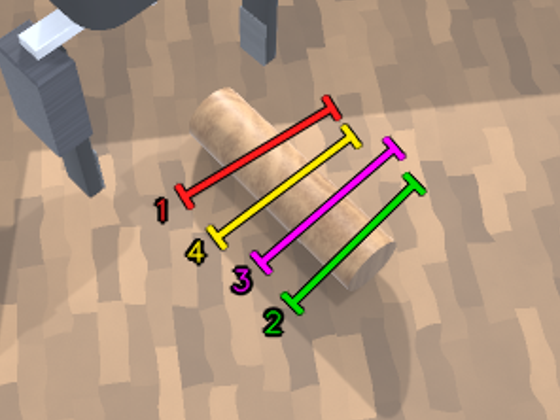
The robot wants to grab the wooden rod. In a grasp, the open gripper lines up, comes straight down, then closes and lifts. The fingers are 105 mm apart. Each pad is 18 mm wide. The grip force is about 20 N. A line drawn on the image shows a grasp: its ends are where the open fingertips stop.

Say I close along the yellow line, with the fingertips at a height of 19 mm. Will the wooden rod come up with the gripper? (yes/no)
yes
